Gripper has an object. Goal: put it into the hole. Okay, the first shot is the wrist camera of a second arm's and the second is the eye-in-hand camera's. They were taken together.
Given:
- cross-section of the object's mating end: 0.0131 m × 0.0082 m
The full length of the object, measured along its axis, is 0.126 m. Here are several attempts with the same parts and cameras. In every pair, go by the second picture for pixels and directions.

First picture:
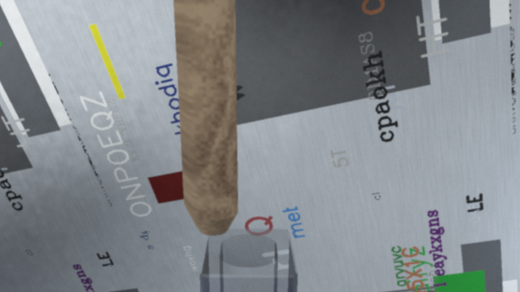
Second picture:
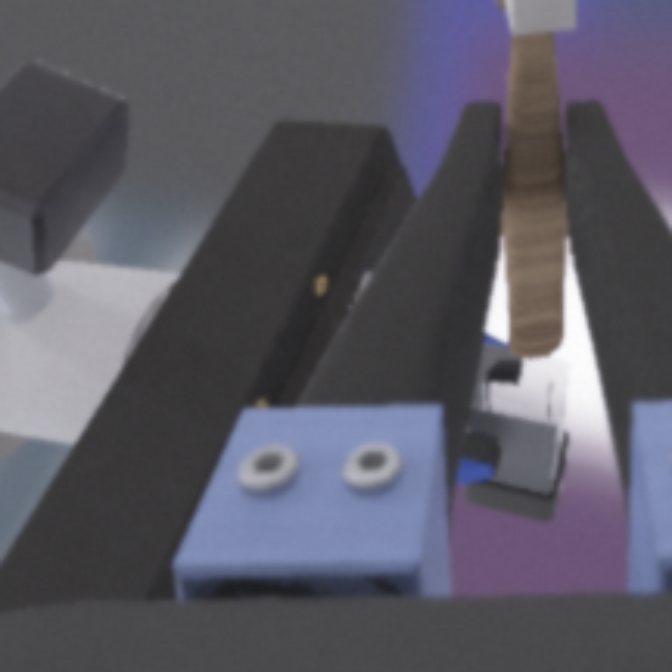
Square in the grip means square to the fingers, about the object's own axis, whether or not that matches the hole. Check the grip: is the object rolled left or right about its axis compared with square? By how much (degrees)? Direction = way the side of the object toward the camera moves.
8 degrees right

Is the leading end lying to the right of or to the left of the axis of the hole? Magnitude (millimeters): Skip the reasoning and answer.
3.8 mm right

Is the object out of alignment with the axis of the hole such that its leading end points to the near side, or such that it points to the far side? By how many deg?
1 degree to the near side

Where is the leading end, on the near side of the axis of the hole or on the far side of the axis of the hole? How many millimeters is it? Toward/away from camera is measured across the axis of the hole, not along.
6.3 mm to the far side
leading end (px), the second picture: (536, 349)
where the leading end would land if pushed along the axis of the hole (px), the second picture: (536, 357)

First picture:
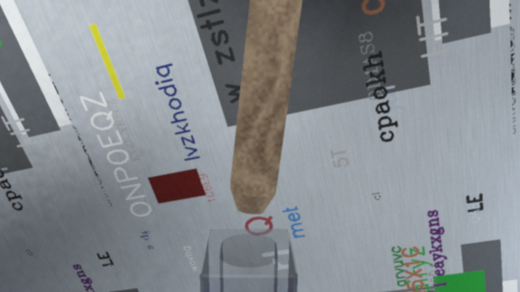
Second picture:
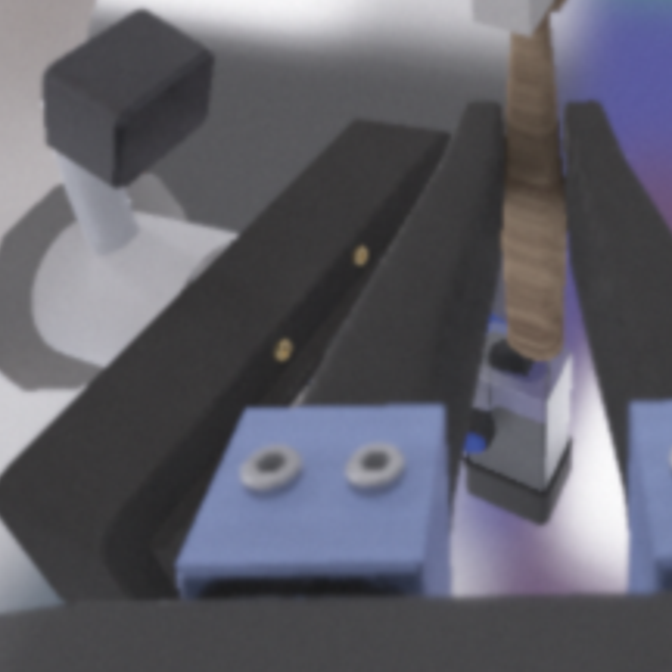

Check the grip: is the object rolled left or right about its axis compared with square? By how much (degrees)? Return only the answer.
23 degrees left

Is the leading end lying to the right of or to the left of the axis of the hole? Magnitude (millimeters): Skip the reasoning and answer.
4.0 mm right

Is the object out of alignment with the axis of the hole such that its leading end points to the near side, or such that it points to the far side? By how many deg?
7 degrees to the far side

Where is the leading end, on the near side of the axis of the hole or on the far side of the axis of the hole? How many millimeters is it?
2.1 mm to the near side
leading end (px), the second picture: (535, 349)
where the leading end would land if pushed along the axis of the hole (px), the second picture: (535, 367)

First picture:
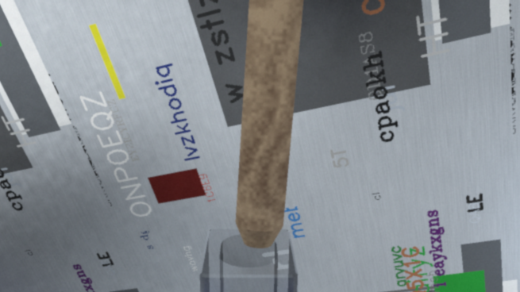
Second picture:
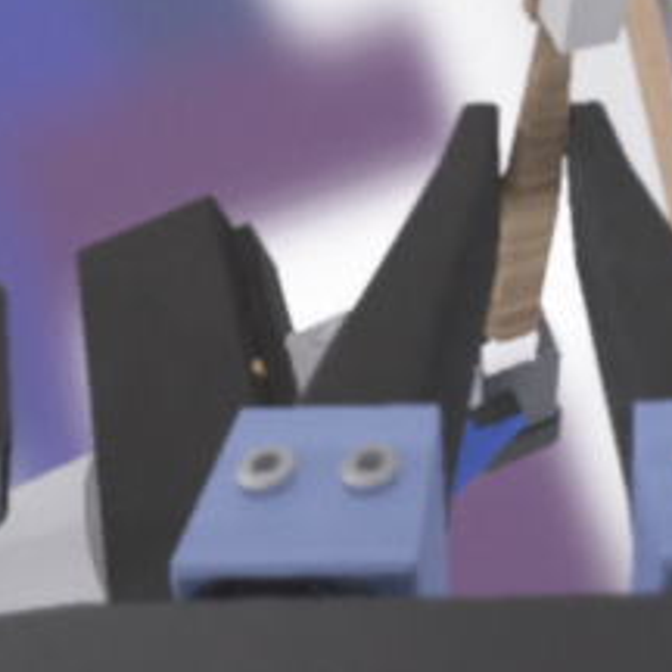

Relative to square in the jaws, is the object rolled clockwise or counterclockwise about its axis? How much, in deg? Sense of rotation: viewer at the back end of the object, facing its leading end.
21 degrees counterclockwise

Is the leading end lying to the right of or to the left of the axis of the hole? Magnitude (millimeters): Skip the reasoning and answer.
0.2 mm left

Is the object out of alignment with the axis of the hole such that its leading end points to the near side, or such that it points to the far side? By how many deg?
2 degrees to the far side

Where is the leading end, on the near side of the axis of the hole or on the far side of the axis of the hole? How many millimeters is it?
1.9 mm to the near side
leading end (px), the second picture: (509, 332)
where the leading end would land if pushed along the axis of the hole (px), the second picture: (509, 337)

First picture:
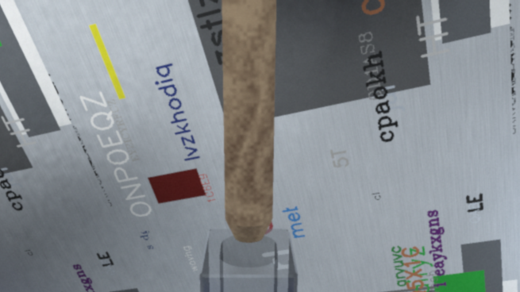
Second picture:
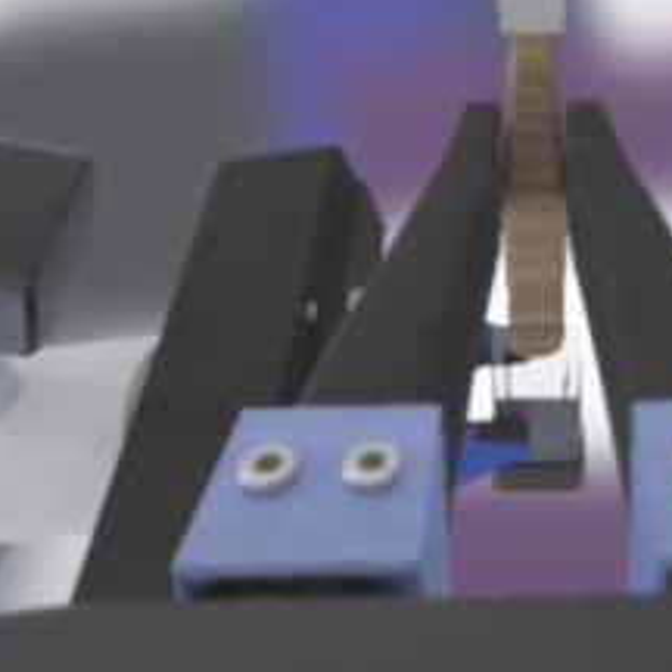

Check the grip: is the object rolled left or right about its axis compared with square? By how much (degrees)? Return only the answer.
0 degrees

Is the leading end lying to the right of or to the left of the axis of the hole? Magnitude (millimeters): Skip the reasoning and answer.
0.0 mm

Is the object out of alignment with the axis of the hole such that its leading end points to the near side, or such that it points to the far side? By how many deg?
0 degrees

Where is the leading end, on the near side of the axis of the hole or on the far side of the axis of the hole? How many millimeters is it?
0.0 mm
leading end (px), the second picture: (536, 349)
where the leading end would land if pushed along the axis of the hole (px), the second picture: (536, 356)

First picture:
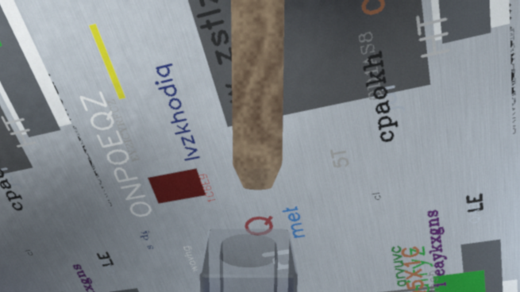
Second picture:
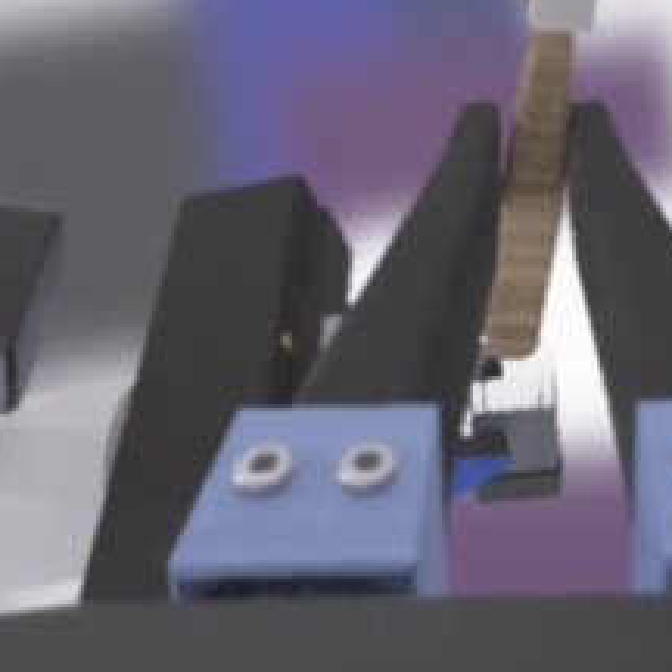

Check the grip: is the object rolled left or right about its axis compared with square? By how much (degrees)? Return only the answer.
0 degrees

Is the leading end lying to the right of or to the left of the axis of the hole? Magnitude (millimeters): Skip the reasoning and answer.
0.0 mm

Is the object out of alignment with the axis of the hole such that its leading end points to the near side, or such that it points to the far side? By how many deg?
0 degrees

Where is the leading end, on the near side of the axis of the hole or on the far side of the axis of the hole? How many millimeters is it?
1.6 mm to the near side
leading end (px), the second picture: (510, 350)
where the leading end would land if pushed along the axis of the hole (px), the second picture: (512, 378)

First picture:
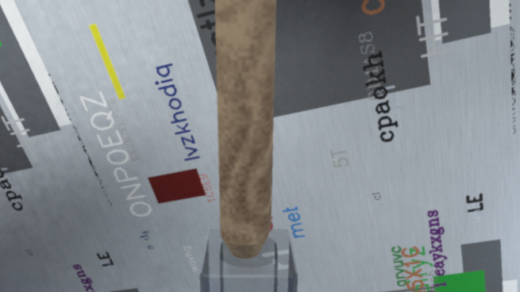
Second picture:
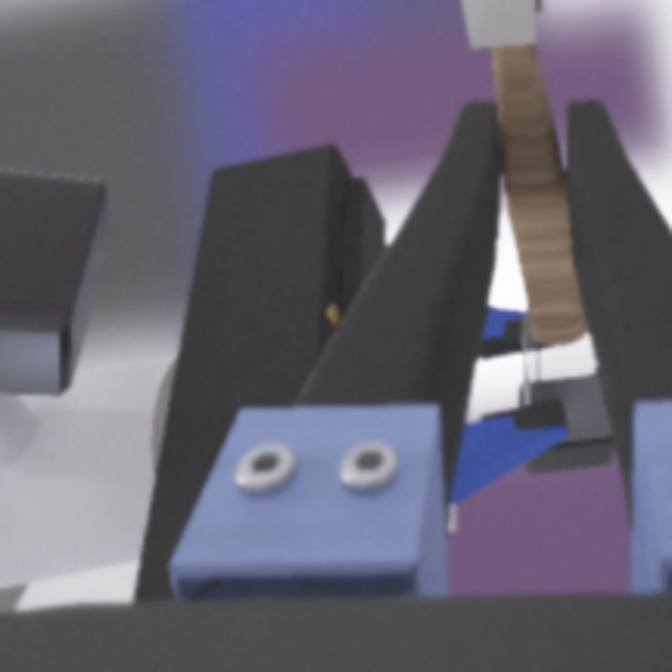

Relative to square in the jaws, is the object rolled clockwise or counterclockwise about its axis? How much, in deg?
1 degree clockwise

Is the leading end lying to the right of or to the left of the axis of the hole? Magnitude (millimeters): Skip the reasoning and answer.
2.1 mm left

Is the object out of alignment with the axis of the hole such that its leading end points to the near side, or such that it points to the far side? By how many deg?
1 degree to the far side

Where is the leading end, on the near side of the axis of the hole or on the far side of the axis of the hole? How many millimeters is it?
0.1 mm to the far side
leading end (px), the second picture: (560, 336)
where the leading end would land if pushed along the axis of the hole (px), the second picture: (560, 339)
